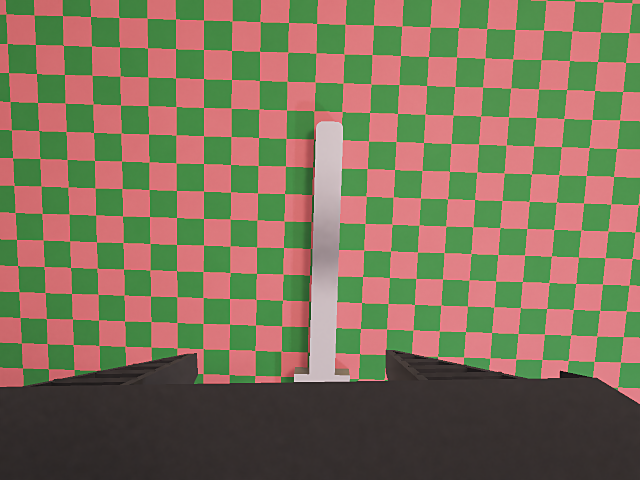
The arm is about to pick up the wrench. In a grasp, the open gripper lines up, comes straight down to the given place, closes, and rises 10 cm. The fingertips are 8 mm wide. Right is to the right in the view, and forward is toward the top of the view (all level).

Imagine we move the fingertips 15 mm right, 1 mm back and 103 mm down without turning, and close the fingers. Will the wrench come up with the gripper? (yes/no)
yes

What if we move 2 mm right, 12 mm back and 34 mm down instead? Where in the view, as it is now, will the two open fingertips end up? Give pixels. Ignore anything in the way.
(231, 356) and (376, 354)

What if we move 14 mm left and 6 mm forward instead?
(155, 346) and (343, 343)

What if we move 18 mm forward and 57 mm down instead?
(237, 278) and (365, 276)

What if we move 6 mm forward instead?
(197, 348) and (385, 344)
